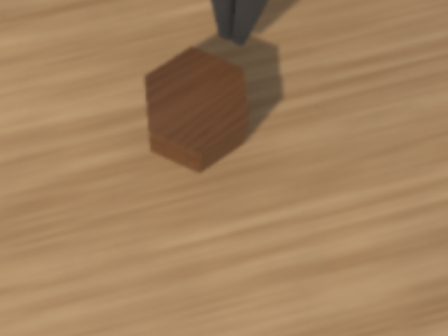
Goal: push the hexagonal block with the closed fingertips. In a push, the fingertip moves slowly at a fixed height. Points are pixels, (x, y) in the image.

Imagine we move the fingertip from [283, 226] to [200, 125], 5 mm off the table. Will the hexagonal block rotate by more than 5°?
No
